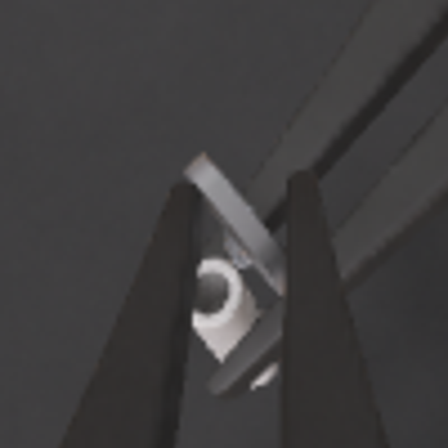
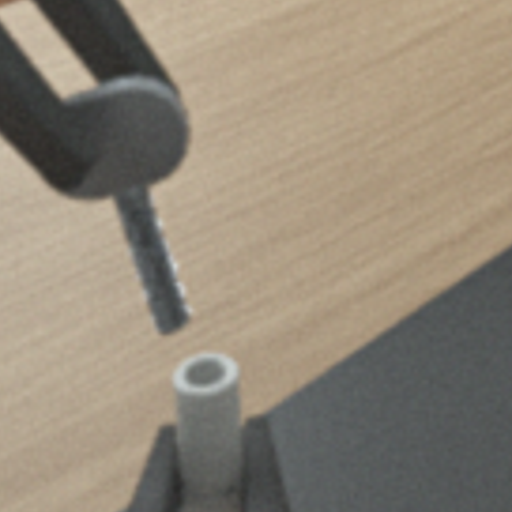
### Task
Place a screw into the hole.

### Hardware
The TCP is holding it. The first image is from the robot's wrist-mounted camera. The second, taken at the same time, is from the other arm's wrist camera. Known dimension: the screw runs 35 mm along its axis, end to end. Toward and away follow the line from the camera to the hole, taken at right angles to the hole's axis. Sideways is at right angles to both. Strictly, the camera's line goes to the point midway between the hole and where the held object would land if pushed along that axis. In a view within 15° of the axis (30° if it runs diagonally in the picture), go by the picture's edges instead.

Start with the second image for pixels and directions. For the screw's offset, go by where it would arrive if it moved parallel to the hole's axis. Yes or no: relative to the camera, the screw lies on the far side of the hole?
No
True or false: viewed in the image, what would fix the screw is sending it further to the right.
True
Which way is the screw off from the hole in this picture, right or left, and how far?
Left, 3.8 mm
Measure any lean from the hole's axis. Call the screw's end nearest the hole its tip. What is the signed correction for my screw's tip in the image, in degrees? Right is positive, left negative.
-13°
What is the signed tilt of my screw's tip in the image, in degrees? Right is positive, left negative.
13°
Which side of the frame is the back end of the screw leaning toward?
Left
